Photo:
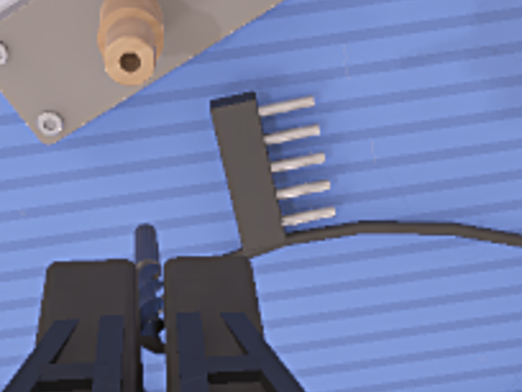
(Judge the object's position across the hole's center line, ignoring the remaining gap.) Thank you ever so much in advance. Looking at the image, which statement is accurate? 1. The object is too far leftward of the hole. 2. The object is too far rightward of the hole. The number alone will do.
2

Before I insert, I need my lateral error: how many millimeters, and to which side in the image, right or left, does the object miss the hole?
3.1 mm, right

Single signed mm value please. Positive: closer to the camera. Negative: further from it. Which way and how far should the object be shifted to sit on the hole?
-2.0

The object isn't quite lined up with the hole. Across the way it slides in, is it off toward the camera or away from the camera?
toward

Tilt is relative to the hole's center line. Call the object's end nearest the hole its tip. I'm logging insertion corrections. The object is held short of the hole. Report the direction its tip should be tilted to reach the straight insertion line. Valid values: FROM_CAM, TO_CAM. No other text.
TO_CAM

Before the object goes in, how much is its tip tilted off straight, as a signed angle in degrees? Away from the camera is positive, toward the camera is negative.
+17.6°

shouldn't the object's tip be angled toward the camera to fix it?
yes
